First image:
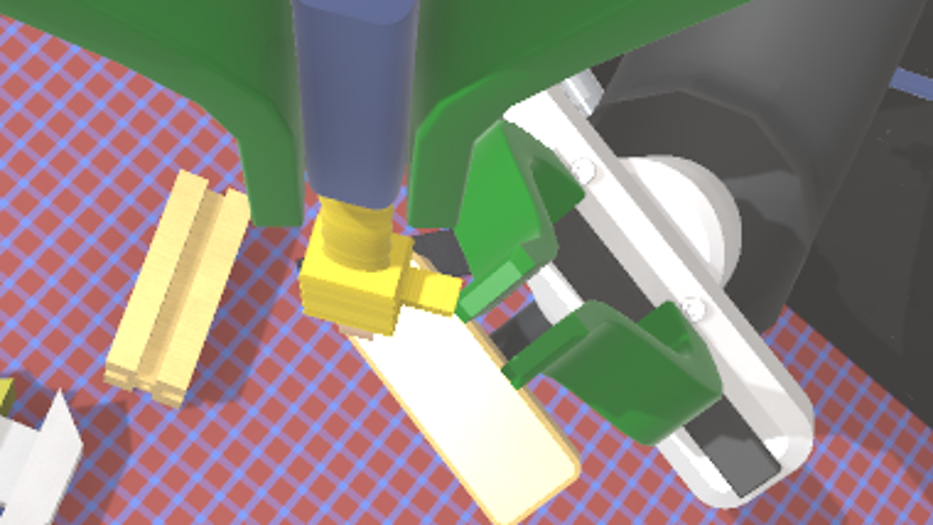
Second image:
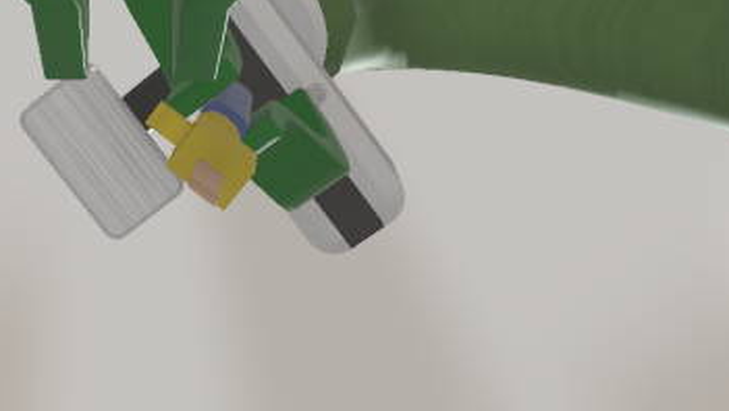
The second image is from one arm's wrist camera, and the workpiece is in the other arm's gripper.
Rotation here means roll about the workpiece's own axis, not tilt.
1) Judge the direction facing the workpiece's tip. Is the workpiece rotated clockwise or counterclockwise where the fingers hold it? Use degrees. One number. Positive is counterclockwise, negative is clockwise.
15
